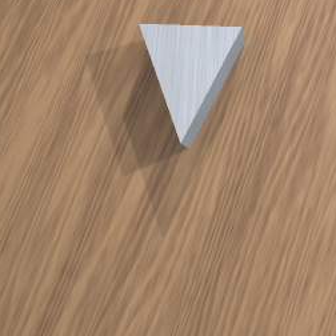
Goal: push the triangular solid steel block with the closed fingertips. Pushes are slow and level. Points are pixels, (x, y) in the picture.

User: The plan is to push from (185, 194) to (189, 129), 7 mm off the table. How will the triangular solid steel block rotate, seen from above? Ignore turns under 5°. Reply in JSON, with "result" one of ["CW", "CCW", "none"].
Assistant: {"result": "none"}

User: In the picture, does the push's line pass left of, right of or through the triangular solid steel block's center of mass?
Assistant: Through it
